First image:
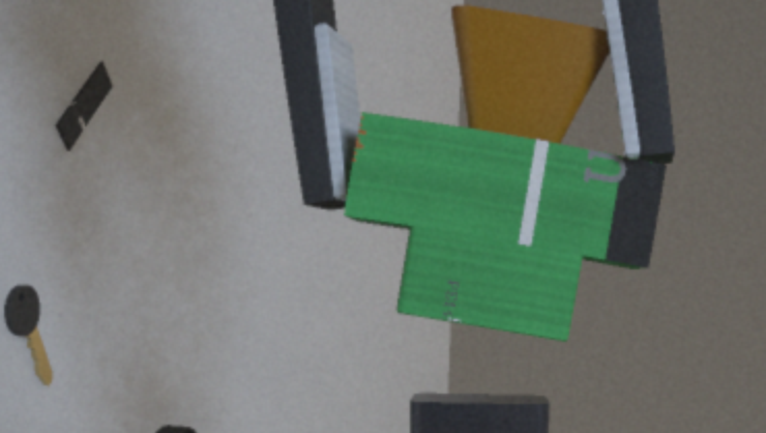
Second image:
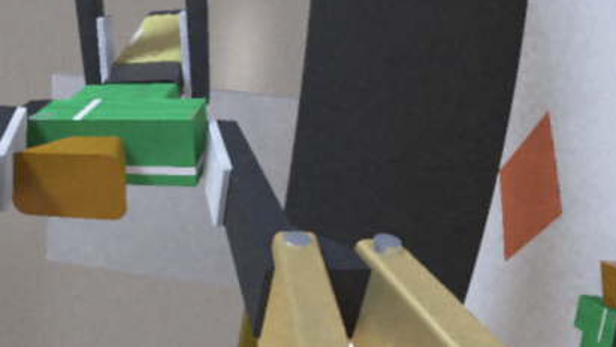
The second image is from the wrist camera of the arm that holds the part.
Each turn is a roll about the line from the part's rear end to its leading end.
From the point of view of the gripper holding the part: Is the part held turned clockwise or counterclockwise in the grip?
Counterclockwise
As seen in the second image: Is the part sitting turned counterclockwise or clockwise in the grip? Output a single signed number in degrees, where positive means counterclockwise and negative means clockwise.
10
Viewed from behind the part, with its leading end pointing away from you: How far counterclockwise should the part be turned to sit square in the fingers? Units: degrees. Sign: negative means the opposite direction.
-10
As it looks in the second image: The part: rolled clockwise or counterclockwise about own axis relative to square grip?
Counterclockwise
